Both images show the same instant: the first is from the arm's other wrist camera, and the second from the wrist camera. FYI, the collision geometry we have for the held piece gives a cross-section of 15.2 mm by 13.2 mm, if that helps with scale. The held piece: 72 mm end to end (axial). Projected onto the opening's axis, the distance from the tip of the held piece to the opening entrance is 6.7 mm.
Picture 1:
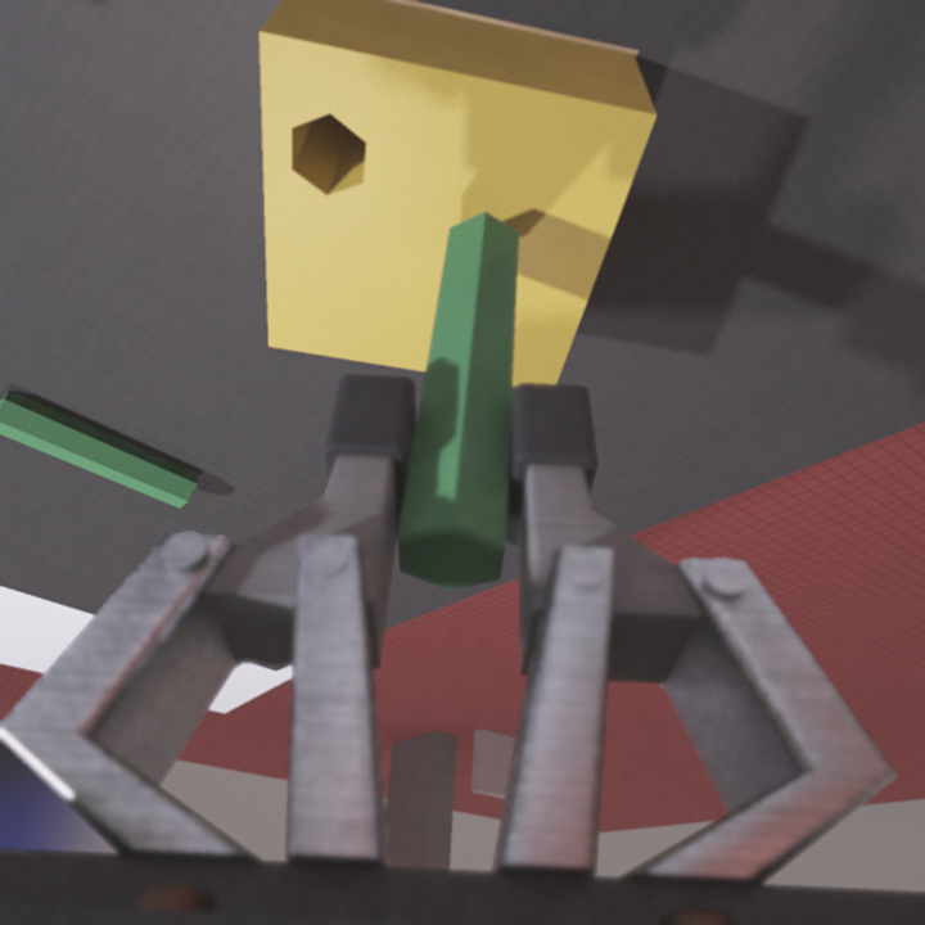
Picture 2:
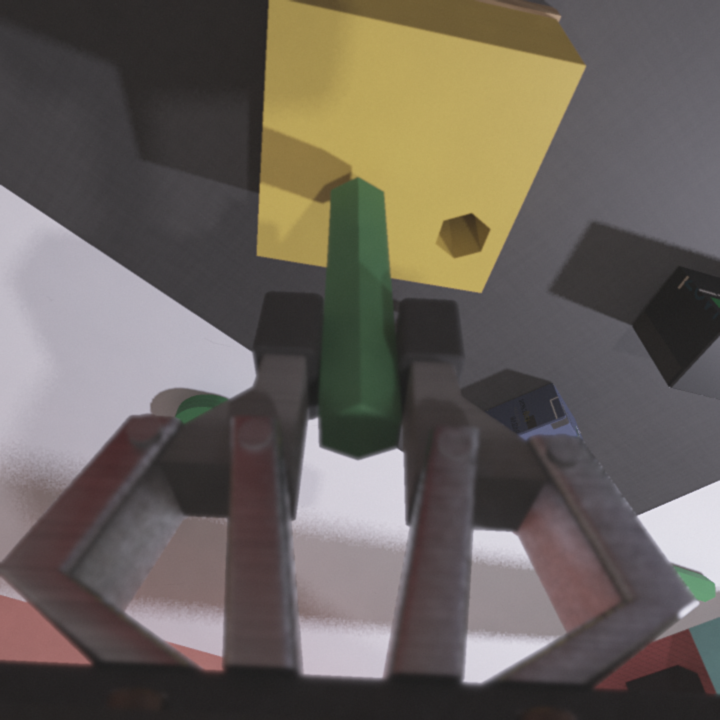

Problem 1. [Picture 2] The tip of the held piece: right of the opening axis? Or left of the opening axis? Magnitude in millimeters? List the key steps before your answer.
Tip at [357, 203], opening at [462, 236]
Gap along the axis ≈ 6.7 mm
Pushed straight in, it lands at [358, 189]
Its miss has a component of 102.0 px left
Scale that way ≈ 3.74 px/mm
Offset = 102.0 / 3.74 = 27.3 mm
Answer: 27.3 mm left

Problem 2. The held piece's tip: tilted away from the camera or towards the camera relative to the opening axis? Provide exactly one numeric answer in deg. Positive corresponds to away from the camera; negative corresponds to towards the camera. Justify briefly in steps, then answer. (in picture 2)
Tip at [357, 203]
50 mm back along its center line: [358, 342]
If it were straight, that would be at [346, 348]
The difference has a component of 4.9 px towards the camera
At about 3.68 px/mm, that's 4.9 / 3.68 = 1.3 mm
Its rear end leans asin(1.3 / 50) = 1° that way, so its tip points away from the camera
Answer: 1

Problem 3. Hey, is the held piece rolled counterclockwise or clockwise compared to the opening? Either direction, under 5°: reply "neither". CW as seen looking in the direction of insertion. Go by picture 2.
counterclockwise

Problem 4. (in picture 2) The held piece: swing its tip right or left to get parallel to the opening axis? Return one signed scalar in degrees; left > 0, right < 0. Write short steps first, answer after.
Tip at [357, 203]
50 mm back along its center line: [358, 342]
If it were straight, that would be at [346, 348]
The difference has a component of 12.4 px right
At about 5.24 px/mm, that's 12.4 / 5.24 = 2.4 mm
Its rear end leans asin(2.4 / 50) = 3° that way, so its tip points left
Answer: -3

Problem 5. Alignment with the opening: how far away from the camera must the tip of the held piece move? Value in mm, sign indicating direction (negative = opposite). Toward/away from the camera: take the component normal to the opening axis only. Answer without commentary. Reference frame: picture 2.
17.1

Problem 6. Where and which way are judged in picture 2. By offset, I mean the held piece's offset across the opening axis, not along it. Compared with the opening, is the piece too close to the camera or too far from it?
Too close
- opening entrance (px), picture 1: [328, 156]
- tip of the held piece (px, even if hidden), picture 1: [483, 246]
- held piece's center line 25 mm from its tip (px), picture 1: [474, 328]
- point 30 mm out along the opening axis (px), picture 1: [297, 241]
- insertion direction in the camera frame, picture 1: [0.03, -0.74, 0.67]
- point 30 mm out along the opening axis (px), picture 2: [473, 310]
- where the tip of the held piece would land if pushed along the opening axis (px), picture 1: [483, 228]

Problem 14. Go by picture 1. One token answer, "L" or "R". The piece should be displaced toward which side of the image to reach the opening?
L
